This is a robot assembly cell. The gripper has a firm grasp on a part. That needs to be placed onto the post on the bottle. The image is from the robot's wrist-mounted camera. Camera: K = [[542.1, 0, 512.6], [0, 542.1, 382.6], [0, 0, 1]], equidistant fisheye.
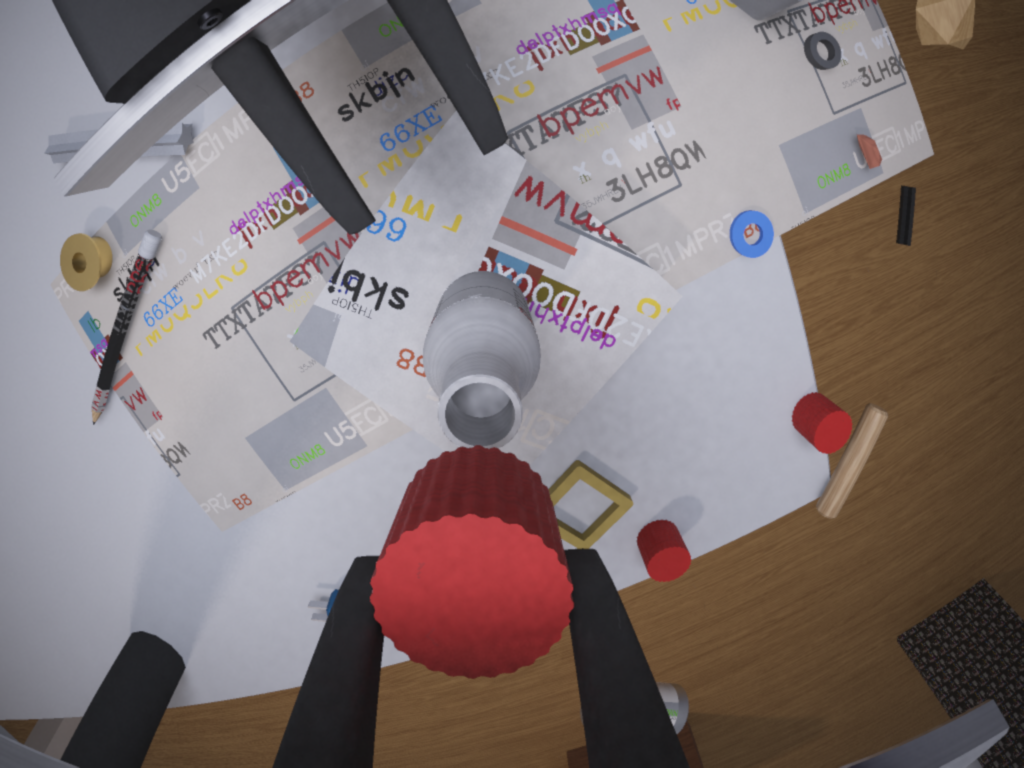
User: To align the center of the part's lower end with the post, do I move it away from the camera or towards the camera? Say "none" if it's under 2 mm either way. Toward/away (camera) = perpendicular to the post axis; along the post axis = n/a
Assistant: none
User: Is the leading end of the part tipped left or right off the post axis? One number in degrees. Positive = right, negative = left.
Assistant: +1
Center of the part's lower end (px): (477, 517)
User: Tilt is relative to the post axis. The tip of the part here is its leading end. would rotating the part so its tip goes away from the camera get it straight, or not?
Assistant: no
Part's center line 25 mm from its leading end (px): (472, 590)
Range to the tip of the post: 14.2 cm
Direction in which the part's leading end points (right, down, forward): [-0.03, -0.20, 0.98]
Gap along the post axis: 45.7 mm
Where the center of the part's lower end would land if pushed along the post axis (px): (480, 415)
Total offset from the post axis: 0.0 mm
